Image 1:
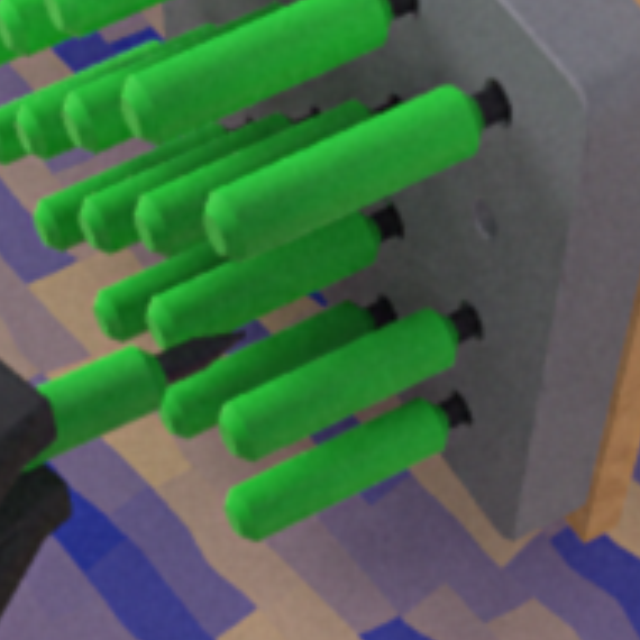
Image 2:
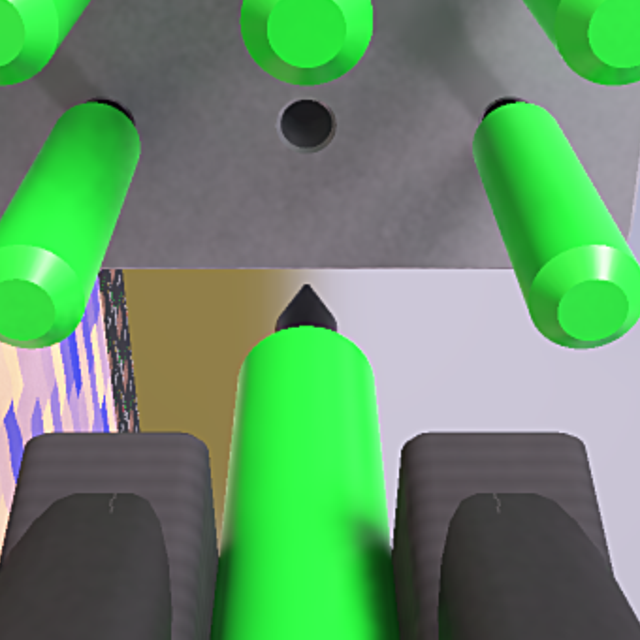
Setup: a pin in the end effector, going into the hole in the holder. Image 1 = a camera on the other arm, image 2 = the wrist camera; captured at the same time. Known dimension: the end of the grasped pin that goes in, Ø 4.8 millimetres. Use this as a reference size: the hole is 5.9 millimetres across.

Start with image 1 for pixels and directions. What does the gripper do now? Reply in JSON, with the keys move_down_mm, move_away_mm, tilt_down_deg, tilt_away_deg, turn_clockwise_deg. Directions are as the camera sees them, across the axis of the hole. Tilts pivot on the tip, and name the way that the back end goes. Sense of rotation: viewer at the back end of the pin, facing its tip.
{"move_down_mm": 0.0, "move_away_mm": 0.0, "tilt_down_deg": 1, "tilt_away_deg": -1, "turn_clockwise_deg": 0}
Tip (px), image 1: (245, 332)
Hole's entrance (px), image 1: (484, 219)
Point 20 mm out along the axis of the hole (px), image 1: (362, 277)
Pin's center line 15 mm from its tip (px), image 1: (148, 376)
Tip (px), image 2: (306, 287)
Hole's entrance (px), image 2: (306, 125)
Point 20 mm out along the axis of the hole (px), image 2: (306, 196)
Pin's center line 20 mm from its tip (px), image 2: (306, 423)
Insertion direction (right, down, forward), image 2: [0.00, -0.43, 0.90]
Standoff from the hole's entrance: 38.8 mm
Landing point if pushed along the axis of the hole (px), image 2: (306, 125)
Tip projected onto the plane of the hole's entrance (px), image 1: (484, 219)
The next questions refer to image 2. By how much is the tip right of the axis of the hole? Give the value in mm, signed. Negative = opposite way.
0.0
